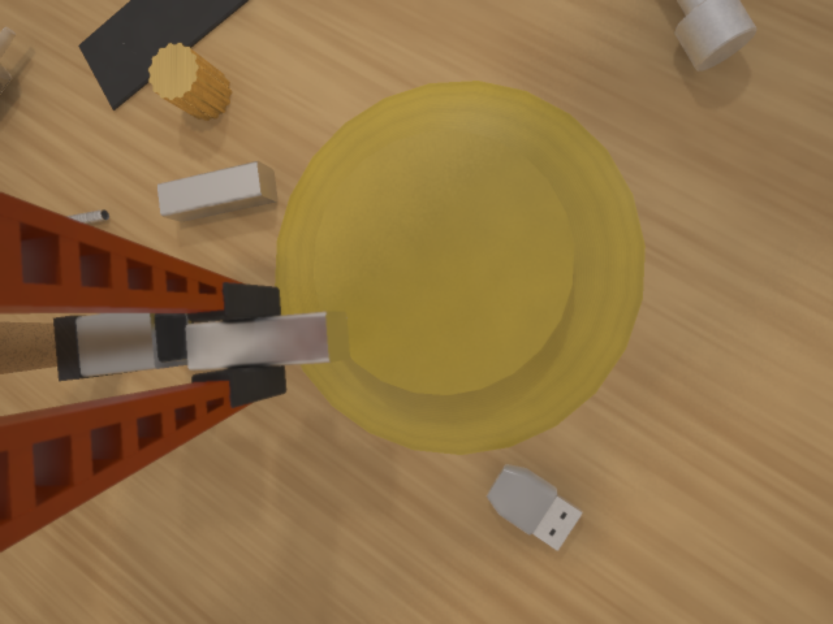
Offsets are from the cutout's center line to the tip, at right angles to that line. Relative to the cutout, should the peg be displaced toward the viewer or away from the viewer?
Toward the viewer
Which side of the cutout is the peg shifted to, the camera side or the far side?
The far side, 4.8 mm.
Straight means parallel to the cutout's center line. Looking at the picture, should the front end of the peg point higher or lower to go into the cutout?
lower
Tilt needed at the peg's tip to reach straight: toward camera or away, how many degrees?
Toward, 4°
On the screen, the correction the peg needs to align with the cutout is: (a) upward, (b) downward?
(a) upward
